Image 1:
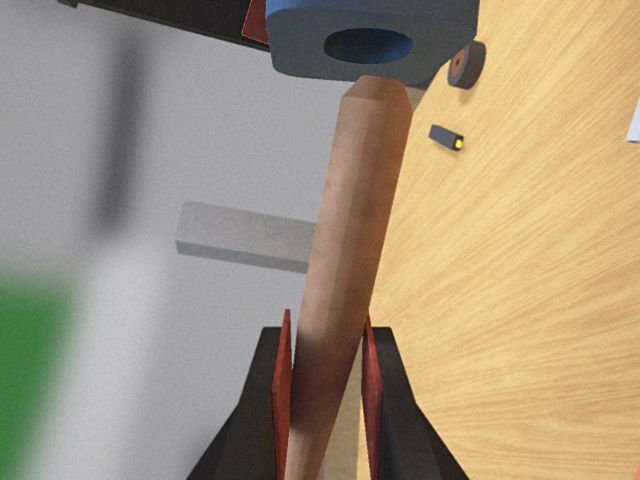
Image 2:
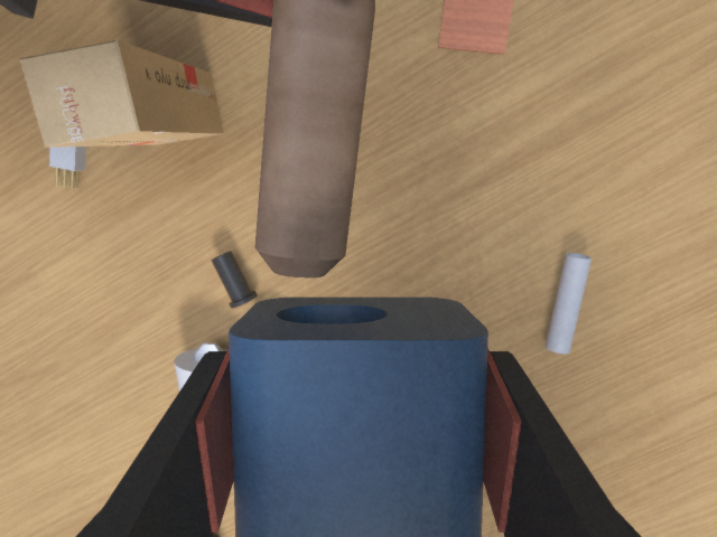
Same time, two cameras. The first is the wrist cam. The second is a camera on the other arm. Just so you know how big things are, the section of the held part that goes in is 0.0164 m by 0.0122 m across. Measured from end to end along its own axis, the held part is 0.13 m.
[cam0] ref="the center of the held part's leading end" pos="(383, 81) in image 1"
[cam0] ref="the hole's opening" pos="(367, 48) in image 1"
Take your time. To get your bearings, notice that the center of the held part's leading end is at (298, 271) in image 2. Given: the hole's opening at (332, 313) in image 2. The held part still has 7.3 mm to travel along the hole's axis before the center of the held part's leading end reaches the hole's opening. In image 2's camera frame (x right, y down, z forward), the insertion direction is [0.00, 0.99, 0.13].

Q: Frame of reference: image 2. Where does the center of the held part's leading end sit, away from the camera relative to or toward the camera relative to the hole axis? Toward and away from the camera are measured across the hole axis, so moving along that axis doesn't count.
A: Away
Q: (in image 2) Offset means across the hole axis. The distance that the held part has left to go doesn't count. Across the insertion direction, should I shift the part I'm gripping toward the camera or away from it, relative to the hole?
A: I should shift it toward the camera.
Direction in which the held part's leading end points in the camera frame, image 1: [0.19, -0.96, -0.21]
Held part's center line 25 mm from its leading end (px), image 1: (353, 223)
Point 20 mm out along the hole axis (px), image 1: (359, 159)
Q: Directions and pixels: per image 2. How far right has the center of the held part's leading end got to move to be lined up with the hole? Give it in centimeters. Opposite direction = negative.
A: 0.6
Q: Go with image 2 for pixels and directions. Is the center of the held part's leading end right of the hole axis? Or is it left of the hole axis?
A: Left
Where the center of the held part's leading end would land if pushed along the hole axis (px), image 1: (386, 37)
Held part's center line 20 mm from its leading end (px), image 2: (309, 161)
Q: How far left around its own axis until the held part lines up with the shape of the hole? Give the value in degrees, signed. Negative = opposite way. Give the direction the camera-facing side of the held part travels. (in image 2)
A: 15
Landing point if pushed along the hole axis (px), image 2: (299, 310)
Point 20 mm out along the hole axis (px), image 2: (331, 201)
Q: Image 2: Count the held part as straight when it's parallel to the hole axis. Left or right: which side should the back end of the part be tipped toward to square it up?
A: Left
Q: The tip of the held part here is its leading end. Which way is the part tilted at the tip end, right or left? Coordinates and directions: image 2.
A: Left
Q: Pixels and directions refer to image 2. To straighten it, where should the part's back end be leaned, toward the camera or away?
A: It should be leaned away from the camera.
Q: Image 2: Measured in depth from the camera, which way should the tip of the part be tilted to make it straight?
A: Toward the camera
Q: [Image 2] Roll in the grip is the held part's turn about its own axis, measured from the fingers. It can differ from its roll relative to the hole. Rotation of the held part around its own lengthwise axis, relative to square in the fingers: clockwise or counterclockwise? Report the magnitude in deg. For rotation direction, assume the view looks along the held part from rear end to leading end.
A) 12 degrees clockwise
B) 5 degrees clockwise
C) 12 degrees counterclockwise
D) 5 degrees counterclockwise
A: C
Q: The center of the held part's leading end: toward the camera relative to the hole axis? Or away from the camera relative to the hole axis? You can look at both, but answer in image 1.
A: Toward
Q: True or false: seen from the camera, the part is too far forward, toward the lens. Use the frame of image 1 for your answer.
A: True
